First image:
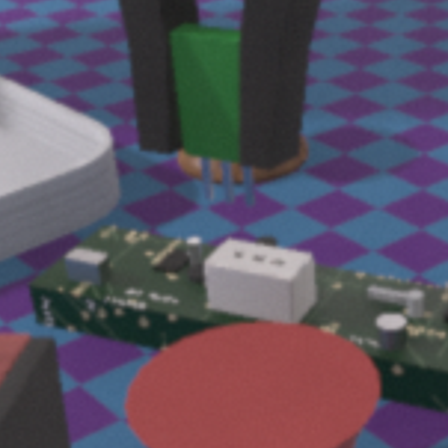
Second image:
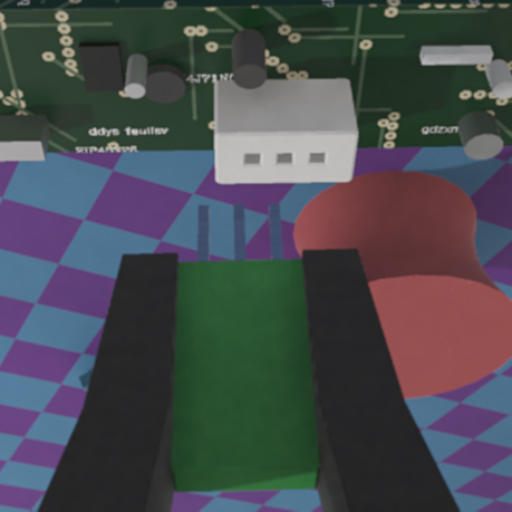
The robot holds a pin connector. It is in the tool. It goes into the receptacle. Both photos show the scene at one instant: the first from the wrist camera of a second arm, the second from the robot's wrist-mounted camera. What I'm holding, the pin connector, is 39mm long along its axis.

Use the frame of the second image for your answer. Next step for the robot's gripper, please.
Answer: Shift the pin connector 7.3 mm to the right and 3.1 mm away from the viewer. Then push it straight in.

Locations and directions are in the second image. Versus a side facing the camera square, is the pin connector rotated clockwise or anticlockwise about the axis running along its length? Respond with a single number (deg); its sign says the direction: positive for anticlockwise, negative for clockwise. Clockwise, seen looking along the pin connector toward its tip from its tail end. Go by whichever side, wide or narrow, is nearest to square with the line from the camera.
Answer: 0
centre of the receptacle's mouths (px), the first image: (258, 257)
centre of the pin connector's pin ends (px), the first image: (229, 201)
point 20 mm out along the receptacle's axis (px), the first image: (251, 176)
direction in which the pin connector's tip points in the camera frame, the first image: [0.01, 0.84, 0.54]
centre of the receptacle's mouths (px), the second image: (285, 159)
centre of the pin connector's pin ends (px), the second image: (238, 207)
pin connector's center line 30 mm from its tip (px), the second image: (243, 407)
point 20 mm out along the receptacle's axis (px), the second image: (293, 267)
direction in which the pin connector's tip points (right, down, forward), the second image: [-0.02, -0.68, 0.73]
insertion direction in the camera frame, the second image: [-0.02, -0.68, 0.73]
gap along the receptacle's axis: 11.5 mm
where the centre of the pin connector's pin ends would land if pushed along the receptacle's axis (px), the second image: (237, 148)
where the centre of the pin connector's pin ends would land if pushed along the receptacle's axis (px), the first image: (234, 246)
